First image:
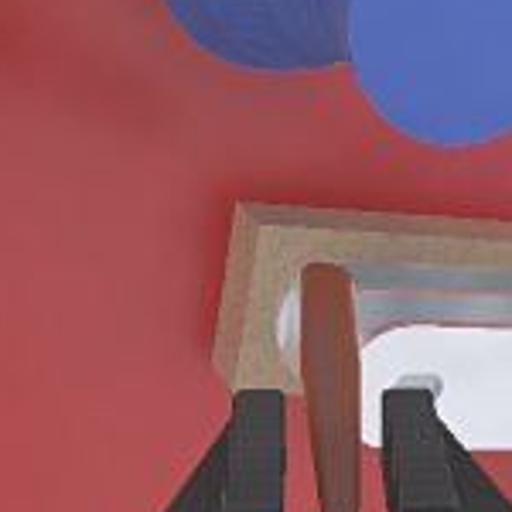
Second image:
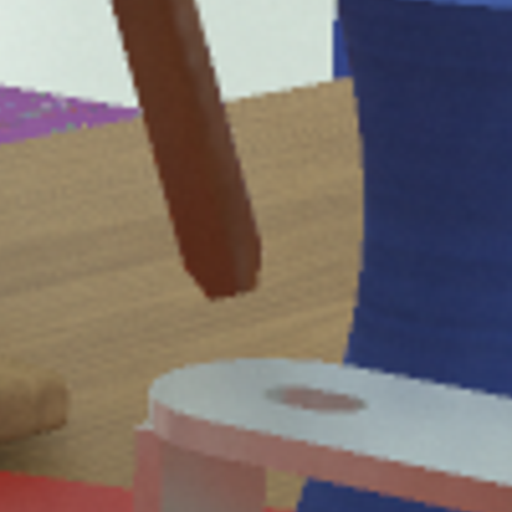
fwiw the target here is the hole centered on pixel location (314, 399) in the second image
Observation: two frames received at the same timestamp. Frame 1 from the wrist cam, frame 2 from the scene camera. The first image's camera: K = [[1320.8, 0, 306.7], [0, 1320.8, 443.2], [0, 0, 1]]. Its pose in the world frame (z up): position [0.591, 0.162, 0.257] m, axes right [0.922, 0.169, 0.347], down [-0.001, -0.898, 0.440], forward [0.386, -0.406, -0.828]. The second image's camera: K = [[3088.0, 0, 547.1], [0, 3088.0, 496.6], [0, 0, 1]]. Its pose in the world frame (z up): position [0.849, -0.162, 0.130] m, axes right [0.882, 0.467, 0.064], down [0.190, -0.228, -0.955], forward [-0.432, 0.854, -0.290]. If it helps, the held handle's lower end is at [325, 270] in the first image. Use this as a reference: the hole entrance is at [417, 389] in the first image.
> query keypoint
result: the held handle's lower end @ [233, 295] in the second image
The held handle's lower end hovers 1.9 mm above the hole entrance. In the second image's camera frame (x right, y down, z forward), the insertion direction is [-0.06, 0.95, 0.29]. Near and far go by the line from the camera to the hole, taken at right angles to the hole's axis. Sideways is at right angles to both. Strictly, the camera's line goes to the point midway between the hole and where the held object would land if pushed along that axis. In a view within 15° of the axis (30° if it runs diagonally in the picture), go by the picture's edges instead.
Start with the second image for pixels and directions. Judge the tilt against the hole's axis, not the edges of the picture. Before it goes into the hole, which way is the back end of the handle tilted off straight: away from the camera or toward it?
The back end is tilted 10° away from the camera.

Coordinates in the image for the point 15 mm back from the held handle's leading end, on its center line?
[194, 152]

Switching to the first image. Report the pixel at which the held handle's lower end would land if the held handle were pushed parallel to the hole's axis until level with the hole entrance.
[321, 267]

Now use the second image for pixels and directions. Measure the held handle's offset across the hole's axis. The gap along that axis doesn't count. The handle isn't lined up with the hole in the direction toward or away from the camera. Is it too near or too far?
Too far

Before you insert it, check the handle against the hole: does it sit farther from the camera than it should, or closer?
Farther

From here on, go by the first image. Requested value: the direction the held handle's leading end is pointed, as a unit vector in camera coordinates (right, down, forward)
[-0.01, -0.43, 0.90]

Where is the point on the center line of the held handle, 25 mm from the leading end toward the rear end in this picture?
[328, 320]

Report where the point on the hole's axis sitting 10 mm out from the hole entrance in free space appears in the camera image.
[440, 411]

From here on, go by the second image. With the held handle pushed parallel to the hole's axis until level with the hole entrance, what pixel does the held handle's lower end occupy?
[232, 313]

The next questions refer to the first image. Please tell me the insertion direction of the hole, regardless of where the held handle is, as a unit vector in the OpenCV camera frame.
[-0.35, -0.44, 0.83]

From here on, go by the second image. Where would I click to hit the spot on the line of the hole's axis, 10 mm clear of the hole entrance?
[319, 294]

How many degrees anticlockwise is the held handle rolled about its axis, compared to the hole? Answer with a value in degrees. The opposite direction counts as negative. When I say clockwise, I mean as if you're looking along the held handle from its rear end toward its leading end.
1

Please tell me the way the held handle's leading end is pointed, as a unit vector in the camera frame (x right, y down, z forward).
[0.25, 0.96, 0.14]

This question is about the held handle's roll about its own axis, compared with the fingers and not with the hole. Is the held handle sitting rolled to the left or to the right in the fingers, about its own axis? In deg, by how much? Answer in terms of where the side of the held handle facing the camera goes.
left, 10°

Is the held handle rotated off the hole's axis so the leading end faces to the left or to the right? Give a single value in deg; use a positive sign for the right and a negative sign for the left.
17

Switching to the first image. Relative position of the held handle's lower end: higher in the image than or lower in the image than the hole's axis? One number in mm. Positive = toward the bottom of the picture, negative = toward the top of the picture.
-4

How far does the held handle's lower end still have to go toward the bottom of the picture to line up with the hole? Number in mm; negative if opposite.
4
